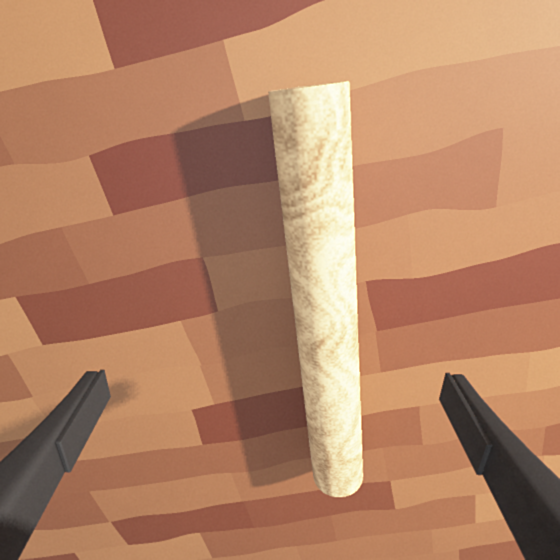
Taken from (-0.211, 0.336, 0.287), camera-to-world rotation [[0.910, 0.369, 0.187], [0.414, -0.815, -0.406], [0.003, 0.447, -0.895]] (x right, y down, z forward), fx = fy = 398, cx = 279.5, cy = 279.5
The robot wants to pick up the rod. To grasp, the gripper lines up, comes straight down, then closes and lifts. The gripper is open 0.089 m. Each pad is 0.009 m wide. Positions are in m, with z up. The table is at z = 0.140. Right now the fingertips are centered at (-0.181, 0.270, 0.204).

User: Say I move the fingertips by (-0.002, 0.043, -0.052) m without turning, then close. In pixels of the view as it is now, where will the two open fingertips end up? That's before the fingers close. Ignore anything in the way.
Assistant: (191, 187) and (452, 190)

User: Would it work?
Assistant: Yes

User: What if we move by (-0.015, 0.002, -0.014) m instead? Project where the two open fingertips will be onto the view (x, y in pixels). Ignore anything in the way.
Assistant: (76, 329) and (383, 332)

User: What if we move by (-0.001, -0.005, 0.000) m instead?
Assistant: (98, 394) and (426, 397)
